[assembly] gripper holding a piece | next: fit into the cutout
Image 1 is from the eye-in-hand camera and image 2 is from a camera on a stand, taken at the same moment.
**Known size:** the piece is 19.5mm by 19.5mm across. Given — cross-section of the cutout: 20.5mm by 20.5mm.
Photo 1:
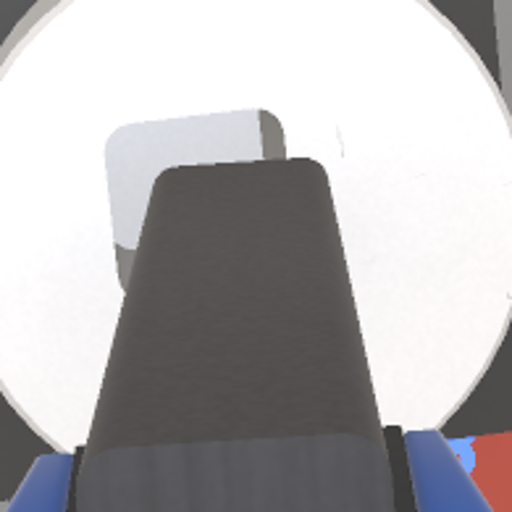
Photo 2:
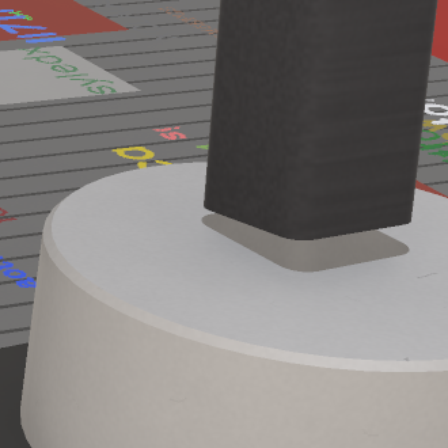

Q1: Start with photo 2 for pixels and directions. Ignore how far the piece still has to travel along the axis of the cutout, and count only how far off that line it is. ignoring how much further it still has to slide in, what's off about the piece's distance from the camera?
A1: it's too close
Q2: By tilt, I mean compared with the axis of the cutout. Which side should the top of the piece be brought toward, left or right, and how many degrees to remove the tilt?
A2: Right, 5°
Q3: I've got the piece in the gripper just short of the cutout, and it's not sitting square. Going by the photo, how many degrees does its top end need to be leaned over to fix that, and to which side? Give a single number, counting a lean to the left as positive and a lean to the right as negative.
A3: -5°
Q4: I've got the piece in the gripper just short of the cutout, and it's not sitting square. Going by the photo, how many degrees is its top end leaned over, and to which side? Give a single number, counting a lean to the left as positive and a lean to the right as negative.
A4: 5°
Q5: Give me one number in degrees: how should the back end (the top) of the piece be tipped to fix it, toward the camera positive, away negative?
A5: +5°
